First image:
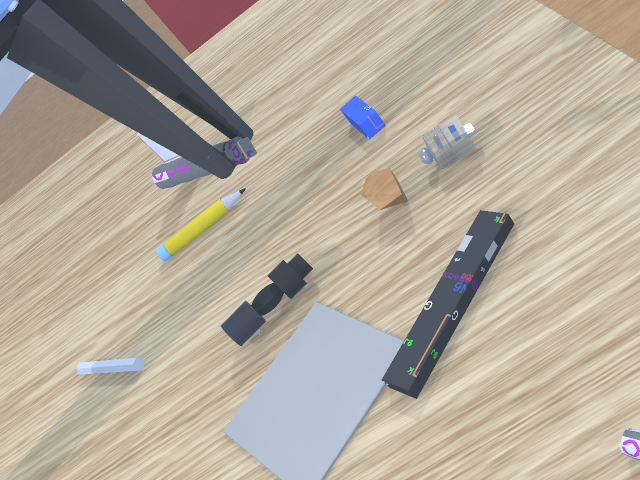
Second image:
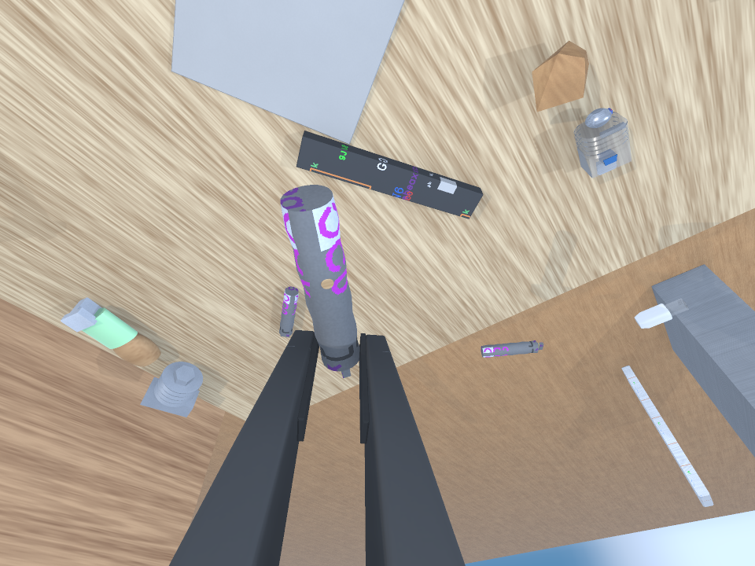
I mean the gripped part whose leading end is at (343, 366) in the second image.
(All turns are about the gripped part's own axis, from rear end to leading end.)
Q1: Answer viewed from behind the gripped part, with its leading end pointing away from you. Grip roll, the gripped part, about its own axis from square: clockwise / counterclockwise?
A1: counterclockwise

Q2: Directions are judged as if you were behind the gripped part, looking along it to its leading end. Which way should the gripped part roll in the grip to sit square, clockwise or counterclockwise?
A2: clockwise

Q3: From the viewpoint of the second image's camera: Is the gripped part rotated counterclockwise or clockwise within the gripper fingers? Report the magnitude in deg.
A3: 17.0 degrees counterclockwise
